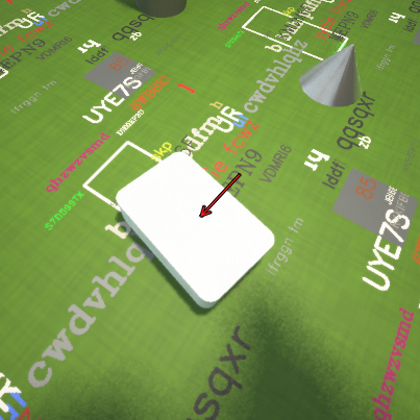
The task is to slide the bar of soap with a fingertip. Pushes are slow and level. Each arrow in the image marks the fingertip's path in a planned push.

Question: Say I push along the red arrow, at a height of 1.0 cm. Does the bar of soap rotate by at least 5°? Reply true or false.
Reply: false
